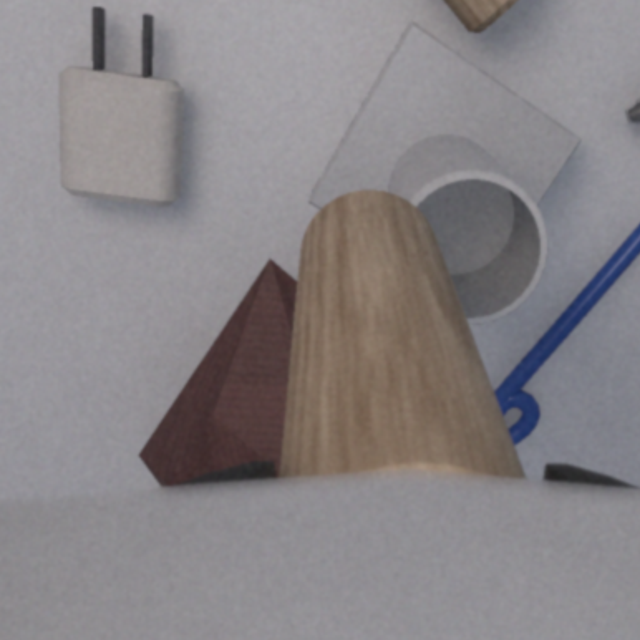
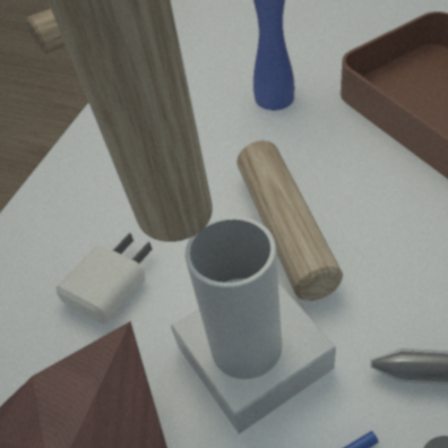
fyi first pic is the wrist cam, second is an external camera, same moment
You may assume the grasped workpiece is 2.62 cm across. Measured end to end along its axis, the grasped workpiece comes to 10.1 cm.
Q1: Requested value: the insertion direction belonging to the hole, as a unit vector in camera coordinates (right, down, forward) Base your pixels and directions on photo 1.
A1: [-0.06, -0.39, 0.92]
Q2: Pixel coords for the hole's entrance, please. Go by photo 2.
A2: [230, 249]
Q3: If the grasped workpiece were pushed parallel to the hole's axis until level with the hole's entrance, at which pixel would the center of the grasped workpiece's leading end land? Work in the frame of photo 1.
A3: [369, 245]
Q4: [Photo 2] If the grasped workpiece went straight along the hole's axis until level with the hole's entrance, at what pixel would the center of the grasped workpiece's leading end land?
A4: [180, 231]
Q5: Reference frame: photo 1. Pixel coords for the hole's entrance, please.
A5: [471, 250]
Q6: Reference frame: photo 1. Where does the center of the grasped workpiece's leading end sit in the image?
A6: [369, 256]
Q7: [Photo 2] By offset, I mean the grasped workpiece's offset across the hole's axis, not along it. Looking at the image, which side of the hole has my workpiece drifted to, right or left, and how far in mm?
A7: Left, 15.7 mm
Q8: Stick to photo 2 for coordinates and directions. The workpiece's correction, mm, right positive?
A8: 15.7 mm
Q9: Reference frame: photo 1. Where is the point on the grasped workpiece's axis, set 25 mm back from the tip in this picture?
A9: [375, 302]
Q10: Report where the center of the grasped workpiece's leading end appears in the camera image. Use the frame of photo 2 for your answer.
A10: [175, 214]
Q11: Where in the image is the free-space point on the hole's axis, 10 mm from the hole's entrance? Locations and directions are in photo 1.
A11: [476, 262]
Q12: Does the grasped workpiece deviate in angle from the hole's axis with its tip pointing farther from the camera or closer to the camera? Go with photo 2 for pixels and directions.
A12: farther
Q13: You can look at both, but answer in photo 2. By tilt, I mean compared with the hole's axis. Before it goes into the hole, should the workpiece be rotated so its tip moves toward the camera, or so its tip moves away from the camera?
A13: It should be rotated so its tip moves toward the camera.
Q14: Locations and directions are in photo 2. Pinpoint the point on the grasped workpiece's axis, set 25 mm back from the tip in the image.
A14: [160, 165]
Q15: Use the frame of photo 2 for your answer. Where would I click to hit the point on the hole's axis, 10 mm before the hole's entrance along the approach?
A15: [227, 231]
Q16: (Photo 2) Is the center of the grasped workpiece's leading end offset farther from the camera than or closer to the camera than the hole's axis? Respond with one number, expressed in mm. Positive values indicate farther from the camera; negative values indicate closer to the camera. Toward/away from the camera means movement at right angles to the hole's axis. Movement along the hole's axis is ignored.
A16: 13.1
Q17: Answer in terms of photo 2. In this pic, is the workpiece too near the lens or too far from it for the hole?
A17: Too far
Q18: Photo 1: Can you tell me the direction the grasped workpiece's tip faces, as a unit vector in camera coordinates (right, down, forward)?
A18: [-0.10, -0.46, 0.88]
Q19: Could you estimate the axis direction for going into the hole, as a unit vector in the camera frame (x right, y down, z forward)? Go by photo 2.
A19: [0.00, 0.59, 0.81]
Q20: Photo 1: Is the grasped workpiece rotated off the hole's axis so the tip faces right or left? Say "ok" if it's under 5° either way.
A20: ok
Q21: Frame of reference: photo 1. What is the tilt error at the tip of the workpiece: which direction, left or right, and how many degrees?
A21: Left, 2.5°
